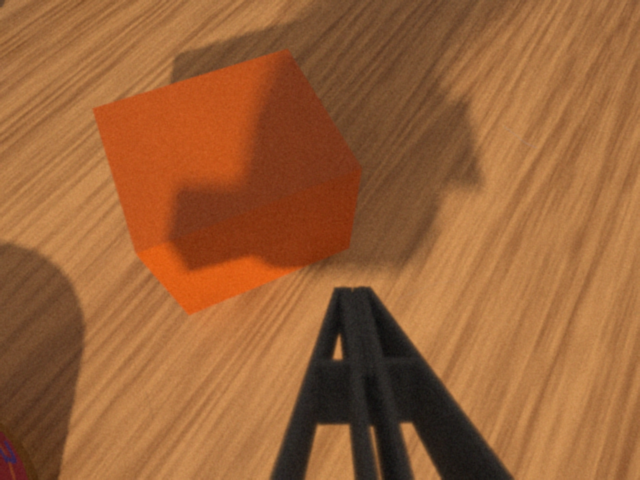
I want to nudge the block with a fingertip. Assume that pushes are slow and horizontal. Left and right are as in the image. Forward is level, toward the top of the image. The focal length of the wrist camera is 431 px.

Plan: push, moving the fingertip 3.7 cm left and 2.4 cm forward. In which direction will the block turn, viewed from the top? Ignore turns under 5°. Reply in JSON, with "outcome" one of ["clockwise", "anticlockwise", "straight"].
{"outcome": "clockwise"}
